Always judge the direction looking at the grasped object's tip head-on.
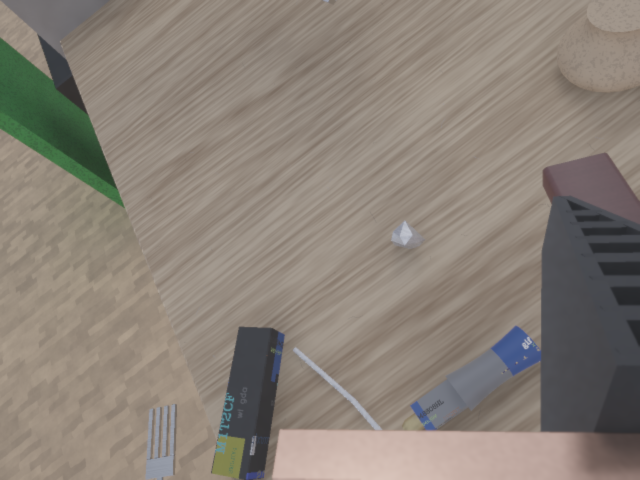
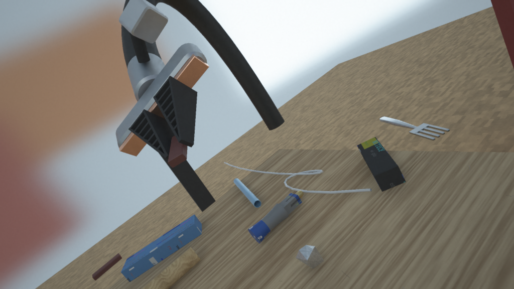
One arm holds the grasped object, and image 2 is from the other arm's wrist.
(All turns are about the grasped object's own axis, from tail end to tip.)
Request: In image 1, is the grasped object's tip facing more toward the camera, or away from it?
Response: Away
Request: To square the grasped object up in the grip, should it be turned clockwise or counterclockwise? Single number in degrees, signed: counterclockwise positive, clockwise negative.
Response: 17.8
